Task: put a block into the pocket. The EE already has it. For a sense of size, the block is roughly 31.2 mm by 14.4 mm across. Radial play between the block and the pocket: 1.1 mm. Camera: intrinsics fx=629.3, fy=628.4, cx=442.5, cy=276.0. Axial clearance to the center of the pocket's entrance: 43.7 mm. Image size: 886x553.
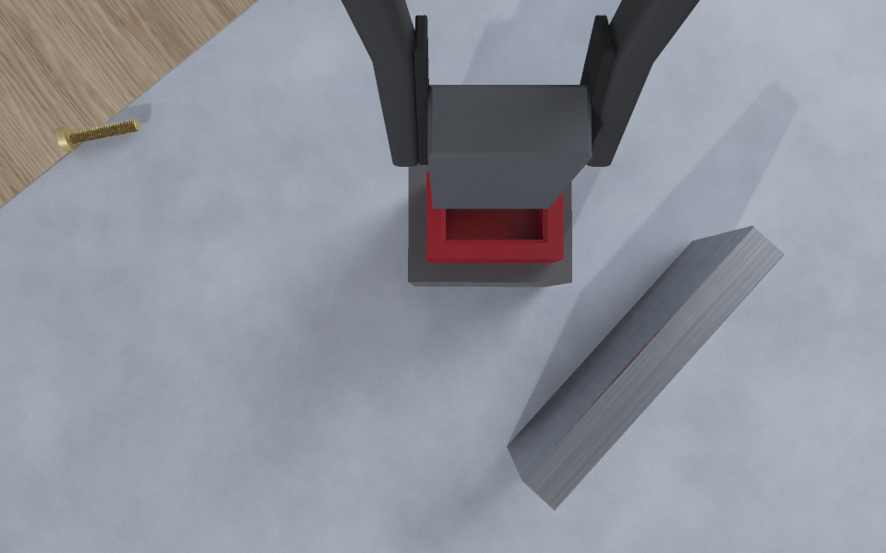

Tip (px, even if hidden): (489, 183)
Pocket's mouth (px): (494, 215)
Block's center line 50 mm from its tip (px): (508, 125)
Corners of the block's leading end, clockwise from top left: (436, 160), (543, 160), (543, 206), (436, 206)
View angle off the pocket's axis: 9 deg
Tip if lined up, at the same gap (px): (507, 192)
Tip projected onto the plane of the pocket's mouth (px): (480, 207)
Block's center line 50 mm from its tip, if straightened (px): (508, 134)
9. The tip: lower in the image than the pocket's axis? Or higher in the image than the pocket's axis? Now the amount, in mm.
Higher, 2 mm
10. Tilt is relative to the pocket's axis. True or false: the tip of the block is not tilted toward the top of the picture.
True
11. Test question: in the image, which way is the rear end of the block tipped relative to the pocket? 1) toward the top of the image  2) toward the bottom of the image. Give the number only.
1
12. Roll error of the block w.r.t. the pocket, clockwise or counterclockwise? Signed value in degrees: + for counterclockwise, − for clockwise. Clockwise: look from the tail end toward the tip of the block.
0
